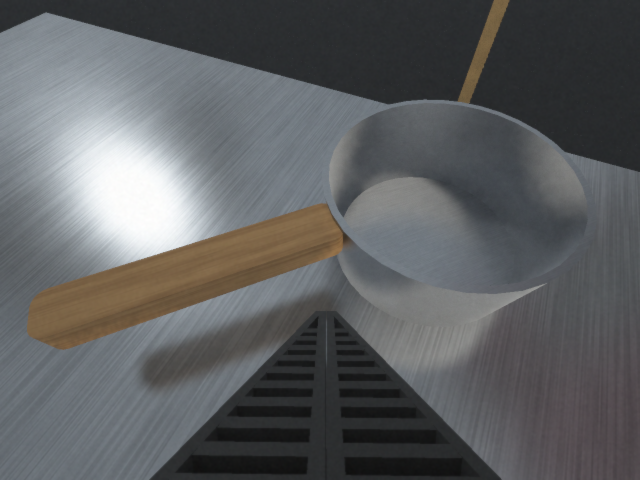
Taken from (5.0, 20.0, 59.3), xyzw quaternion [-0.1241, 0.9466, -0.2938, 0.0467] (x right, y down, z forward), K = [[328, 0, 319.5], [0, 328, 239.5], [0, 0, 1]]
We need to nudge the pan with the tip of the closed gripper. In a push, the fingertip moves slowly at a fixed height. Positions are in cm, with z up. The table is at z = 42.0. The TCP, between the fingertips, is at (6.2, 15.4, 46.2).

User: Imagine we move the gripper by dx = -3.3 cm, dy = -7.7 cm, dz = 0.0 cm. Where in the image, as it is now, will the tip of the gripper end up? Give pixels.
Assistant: (425, 203)

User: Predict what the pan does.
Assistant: It slides along with almost no turn.

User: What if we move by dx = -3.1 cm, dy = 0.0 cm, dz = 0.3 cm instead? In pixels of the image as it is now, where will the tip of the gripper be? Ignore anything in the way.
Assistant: (403, 343)

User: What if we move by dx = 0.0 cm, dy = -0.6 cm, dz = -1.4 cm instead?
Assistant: (330, 324)

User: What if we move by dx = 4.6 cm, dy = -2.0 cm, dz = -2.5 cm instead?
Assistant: (250, 285)

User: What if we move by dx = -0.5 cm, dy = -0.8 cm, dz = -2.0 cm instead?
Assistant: (339, 327)

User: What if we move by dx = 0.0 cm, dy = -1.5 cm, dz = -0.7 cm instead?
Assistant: (334, 299)

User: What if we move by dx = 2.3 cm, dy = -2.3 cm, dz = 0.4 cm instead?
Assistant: (289, 261)

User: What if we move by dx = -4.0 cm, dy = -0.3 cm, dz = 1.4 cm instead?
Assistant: (435, 332)

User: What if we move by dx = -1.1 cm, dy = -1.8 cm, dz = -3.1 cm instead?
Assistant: (355, 320)
